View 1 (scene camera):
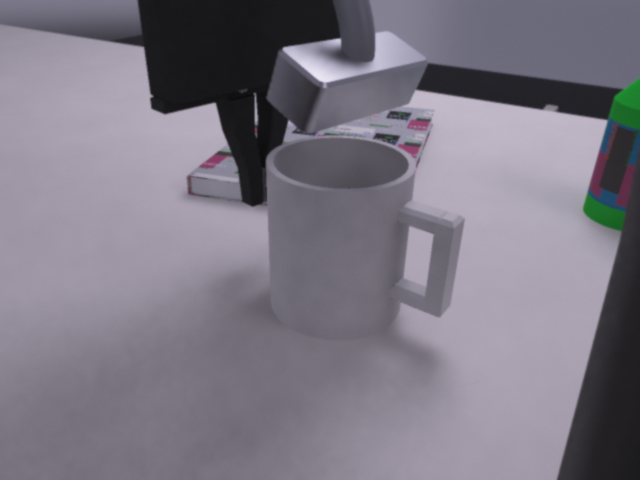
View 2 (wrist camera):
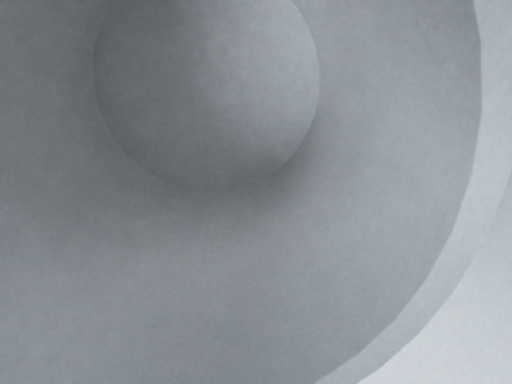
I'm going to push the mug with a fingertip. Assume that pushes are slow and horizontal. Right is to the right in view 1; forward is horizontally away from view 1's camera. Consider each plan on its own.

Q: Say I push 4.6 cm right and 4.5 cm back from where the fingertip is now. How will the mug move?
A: It slides along with almost no turn.

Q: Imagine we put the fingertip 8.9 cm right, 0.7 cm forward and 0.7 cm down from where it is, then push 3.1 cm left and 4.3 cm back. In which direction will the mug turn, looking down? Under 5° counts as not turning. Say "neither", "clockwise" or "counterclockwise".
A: neither

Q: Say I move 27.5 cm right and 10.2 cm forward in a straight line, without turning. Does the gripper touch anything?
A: Yes.
